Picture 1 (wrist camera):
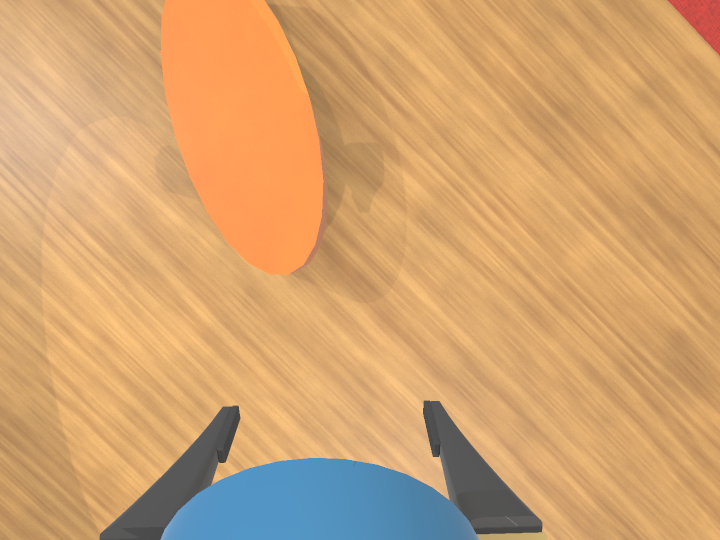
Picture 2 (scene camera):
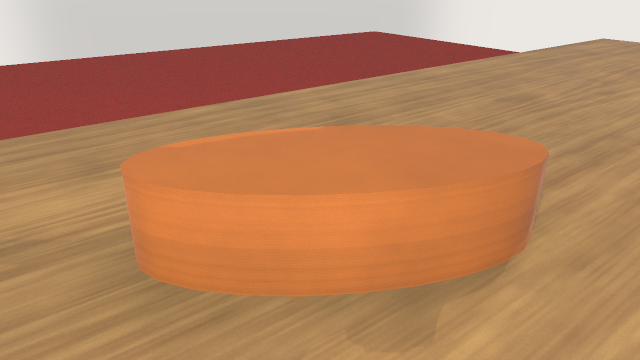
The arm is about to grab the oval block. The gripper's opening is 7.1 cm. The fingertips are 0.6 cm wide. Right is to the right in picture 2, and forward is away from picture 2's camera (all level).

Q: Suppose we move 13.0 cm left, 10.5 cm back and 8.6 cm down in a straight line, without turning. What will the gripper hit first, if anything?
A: The oval block
